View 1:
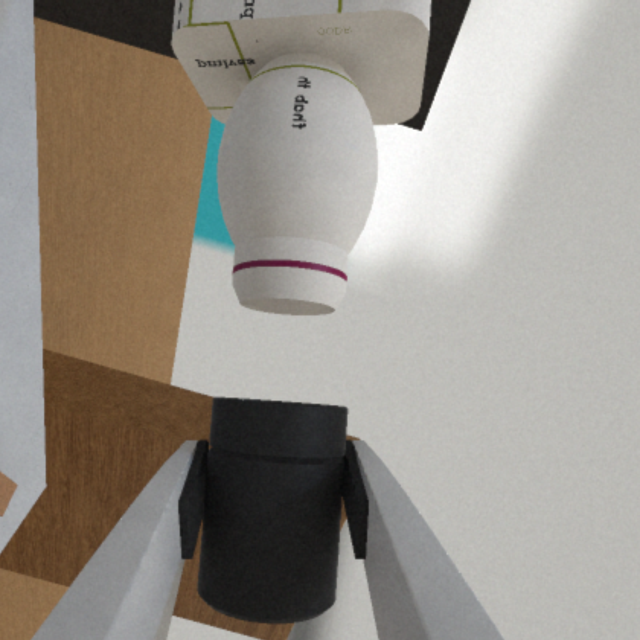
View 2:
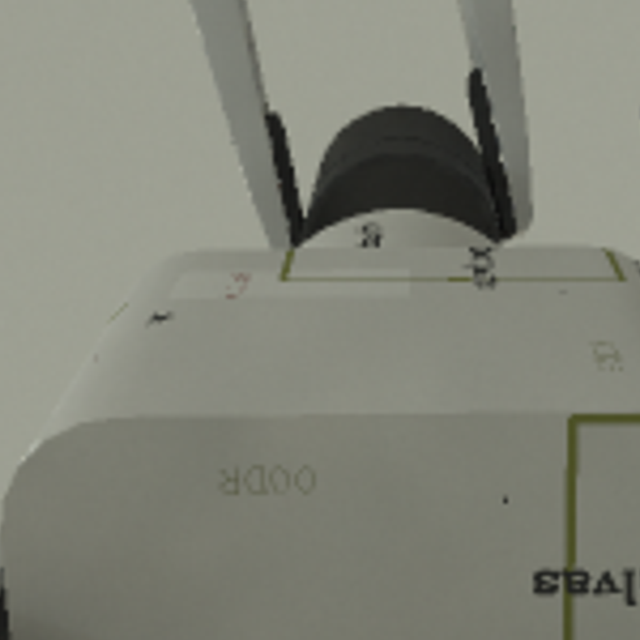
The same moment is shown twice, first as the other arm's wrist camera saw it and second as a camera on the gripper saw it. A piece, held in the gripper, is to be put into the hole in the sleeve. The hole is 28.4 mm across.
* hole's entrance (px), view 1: [280, 401]
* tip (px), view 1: [287, 307]
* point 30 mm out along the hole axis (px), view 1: [290, 274]
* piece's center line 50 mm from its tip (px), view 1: [302, 101]
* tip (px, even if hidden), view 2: [400, 294]
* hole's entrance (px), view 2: [401, 253]
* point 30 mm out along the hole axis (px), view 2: [400, 312]
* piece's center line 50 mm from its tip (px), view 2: [398, 431]
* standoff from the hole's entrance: 22 mm
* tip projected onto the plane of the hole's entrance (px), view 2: [401, 252]
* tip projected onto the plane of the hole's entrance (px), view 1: [280, 401]
